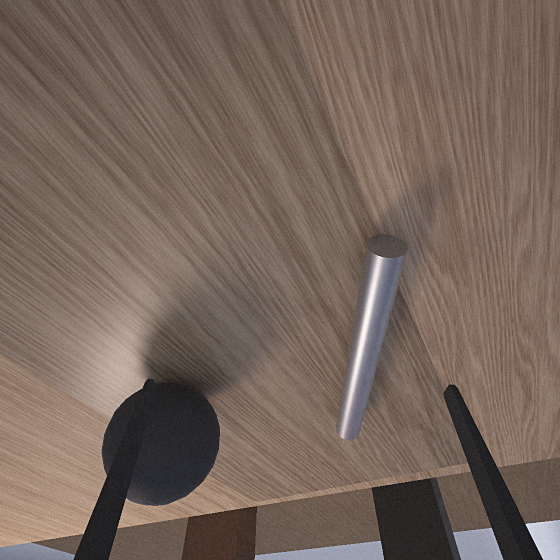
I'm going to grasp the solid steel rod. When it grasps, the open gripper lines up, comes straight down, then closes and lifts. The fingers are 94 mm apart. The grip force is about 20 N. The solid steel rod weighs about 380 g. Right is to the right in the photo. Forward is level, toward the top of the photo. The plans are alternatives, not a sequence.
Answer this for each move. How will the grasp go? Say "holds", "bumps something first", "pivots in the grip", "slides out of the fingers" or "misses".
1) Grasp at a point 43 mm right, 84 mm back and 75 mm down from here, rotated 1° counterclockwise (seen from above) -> holds
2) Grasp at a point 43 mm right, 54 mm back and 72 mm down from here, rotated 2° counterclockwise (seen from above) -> holds
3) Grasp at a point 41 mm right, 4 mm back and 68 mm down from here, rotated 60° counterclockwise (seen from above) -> slides out of the fingers
